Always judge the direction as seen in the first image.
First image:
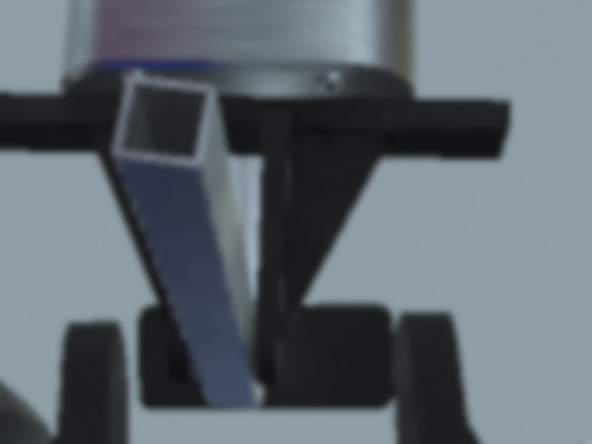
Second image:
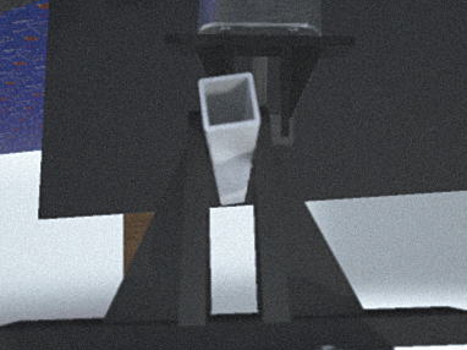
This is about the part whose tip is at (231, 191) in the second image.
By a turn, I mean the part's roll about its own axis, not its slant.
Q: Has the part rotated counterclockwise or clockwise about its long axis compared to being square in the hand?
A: clockwise
